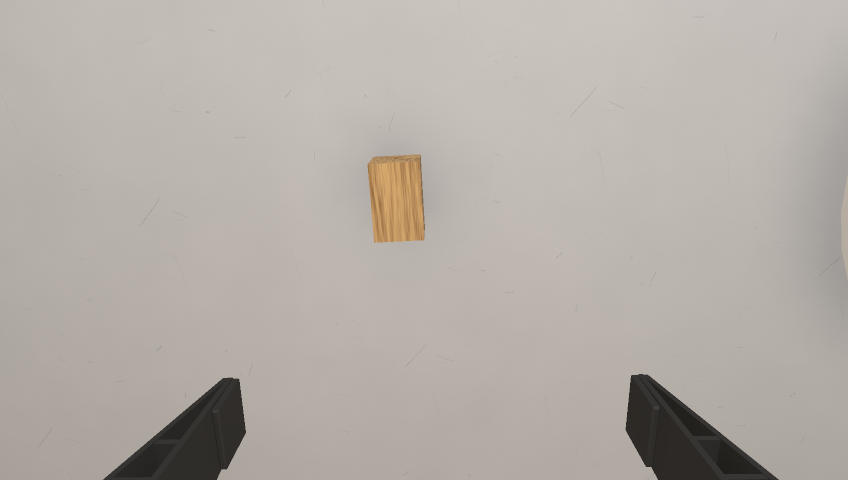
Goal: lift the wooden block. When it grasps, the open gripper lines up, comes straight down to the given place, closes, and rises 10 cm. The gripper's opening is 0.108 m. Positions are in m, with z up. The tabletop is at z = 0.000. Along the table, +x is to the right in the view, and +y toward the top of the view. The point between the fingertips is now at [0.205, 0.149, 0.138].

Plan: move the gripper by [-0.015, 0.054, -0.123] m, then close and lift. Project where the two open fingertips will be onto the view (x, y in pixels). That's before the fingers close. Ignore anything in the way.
[286, 155] and [516, 152]

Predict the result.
It's held firmly, and lifts cleanly.
